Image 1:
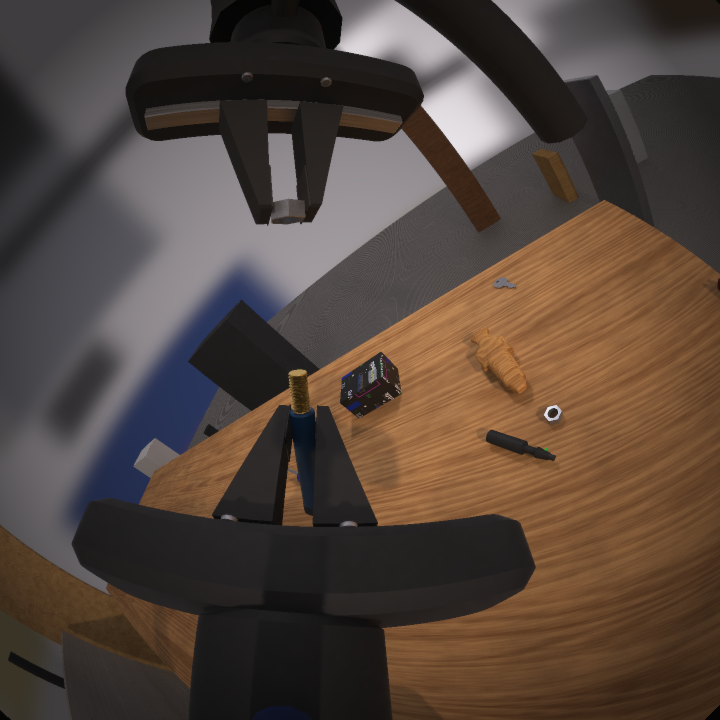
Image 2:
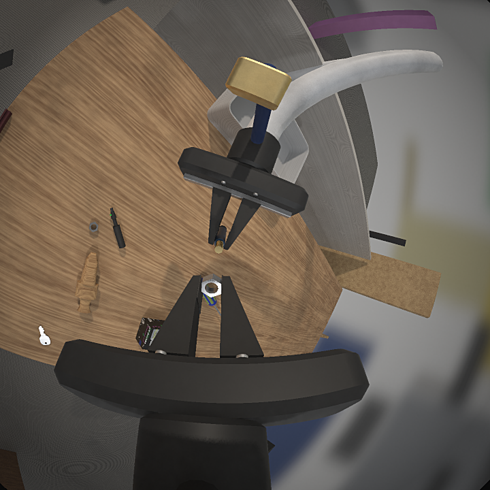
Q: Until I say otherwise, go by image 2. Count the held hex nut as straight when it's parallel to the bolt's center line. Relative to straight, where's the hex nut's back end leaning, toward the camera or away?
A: It's leaning away from the camera.
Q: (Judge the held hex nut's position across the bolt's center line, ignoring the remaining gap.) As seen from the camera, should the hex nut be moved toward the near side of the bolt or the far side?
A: near
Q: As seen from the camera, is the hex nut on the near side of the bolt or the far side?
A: far
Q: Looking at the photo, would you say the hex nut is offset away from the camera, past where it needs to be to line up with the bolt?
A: Yes
